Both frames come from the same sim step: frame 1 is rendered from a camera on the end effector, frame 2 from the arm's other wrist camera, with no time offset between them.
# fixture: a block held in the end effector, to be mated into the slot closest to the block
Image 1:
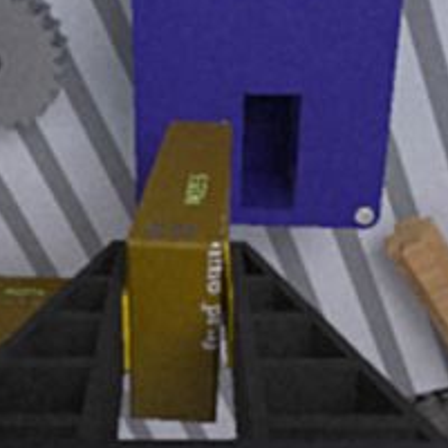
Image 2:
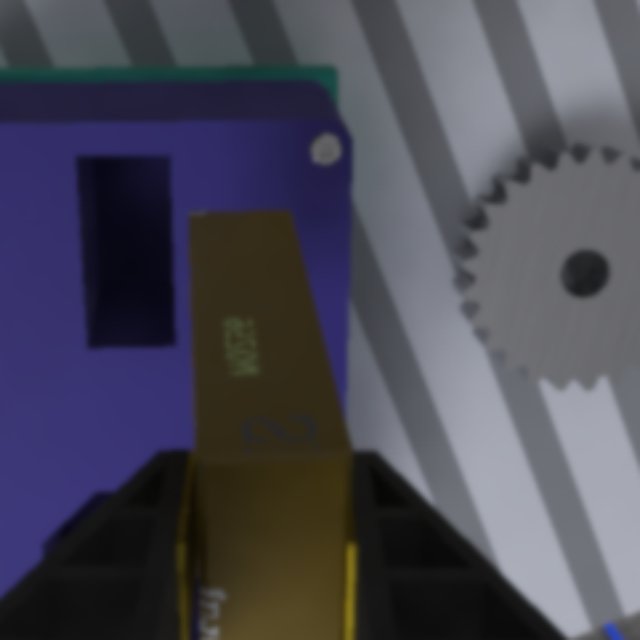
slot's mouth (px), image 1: (269, 153)
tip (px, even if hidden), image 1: (200, 186)
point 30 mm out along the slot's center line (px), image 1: (273, 188)
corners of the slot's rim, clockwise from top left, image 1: (243, 93), (301, 94), (294, 209), (240, 208)
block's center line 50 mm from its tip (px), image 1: (186, 260)
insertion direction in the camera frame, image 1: [0.07, -0.38, 0.92]
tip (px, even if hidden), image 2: (239, 314)
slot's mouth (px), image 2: (127, 254)
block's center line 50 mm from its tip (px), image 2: (257, 456)
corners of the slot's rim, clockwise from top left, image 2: (75, 155), (170, 154), (176, 346), (86, 348)
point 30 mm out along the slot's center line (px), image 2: (119, 307)
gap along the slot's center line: 31.9 mm
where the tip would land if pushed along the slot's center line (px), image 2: (234, 257)
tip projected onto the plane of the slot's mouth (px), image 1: (205, 148)
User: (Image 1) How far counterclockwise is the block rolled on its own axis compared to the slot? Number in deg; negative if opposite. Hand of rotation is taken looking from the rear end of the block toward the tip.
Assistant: 0
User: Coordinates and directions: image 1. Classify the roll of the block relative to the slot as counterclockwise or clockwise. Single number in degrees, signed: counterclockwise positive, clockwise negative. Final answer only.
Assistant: 0
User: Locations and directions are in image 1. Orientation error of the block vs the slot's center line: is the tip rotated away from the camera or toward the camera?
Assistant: away
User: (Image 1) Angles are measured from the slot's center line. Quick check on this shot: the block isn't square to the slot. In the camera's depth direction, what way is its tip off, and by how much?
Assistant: Away from the camera, 3°
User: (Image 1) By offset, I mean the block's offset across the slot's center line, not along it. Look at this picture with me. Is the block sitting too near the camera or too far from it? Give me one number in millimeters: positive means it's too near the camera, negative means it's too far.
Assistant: +1.3 mm
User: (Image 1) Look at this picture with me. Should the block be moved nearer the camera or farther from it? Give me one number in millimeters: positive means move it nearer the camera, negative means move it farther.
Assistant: -1.3 mm
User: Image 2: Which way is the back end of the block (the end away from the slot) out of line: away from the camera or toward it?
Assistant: Away from the camera
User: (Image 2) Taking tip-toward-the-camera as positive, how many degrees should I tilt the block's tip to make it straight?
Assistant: -3 degrees
